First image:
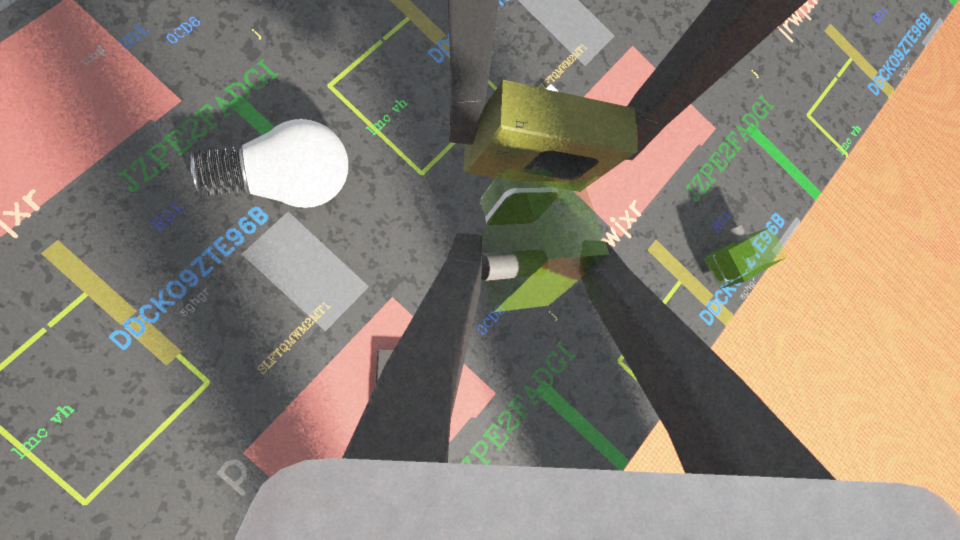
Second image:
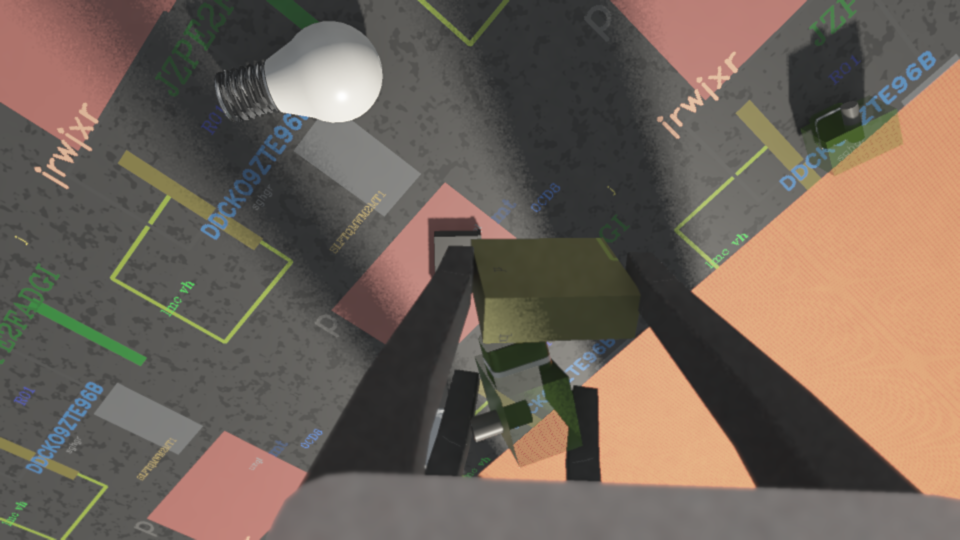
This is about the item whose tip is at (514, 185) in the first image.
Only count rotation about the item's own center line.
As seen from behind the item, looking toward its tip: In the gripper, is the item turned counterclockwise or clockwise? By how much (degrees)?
22 degrees clockwise
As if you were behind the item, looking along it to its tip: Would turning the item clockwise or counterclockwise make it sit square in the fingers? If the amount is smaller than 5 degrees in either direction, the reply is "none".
counterclockwise
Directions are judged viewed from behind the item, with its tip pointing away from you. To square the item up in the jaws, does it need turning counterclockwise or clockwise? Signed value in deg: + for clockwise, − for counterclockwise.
-22
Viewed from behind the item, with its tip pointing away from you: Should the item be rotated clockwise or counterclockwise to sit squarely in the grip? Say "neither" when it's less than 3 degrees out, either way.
counterclockwise
